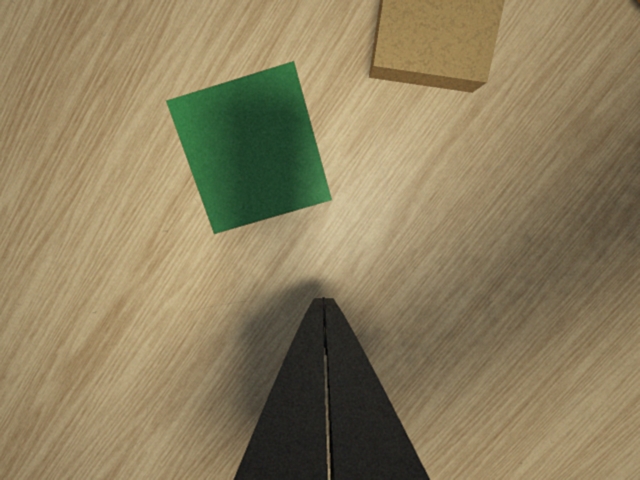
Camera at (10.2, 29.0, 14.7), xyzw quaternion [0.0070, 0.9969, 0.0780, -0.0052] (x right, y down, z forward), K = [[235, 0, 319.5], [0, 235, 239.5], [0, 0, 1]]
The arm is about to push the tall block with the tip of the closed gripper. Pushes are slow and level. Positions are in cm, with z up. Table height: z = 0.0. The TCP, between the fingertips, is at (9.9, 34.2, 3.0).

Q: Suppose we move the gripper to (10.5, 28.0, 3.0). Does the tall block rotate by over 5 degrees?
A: Yes

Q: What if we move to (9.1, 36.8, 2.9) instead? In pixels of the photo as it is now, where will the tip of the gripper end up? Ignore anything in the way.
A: (339, 345)

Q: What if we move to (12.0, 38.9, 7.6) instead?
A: (272, 477)

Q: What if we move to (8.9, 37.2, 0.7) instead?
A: (339, 331)
